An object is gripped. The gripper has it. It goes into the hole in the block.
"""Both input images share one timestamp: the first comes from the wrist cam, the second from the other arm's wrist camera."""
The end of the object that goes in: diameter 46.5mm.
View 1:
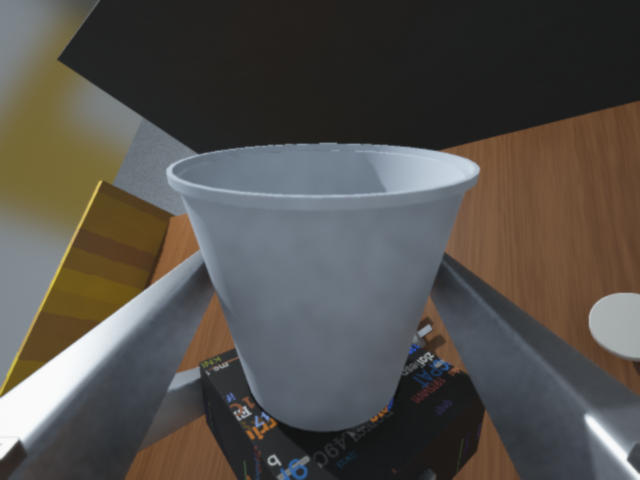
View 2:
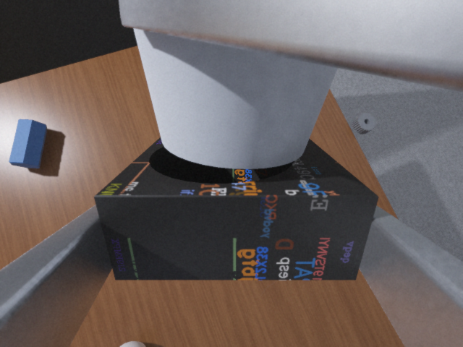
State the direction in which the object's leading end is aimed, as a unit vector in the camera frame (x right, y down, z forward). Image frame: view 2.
[-0.06, 0.89, 0.45]

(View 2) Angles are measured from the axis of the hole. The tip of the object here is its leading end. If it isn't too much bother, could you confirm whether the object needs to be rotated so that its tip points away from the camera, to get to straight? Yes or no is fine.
No

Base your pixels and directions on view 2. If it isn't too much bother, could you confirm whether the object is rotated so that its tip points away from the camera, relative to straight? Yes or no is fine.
Yes

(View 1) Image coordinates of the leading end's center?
(323, 363)

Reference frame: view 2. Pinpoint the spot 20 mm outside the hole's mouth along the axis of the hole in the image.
(221, 95)

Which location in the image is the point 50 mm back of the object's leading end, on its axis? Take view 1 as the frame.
(322, 212)

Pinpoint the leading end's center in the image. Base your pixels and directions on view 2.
(233, 139)

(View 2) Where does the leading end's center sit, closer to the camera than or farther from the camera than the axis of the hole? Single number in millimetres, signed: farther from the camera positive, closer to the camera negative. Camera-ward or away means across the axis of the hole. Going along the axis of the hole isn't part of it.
-3.6

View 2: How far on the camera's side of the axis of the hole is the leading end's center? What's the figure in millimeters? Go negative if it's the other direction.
3.6

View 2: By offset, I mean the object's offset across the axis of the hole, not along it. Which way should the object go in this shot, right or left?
It should go left.

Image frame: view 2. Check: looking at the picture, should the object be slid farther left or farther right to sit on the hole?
Farther left

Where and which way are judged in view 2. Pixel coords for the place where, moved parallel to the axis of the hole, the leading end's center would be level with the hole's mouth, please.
(233, 156)

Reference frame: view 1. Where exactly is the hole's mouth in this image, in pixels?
(323, 368)

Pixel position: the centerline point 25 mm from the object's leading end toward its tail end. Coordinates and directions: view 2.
(239, 56)

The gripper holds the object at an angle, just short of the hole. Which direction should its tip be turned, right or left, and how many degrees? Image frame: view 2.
Right, 4 degrees

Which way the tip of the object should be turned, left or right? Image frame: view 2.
It should be turned to the right.

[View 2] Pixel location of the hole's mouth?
(222, 153)

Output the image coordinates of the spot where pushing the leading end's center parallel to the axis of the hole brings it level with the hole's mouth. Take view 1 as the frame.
(323, 380)

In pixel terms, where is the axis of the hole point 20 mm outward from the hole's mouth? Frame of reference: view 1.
(324, 316)

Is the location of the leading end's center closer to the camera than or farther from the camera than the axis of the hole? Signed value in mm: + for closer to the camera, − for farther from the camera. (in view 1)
5.4

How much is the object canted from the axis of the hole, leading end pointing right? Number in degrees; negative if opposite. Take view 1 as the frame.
1

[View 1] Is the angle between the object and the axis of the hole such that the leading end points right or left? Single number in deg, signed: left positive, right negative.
-1
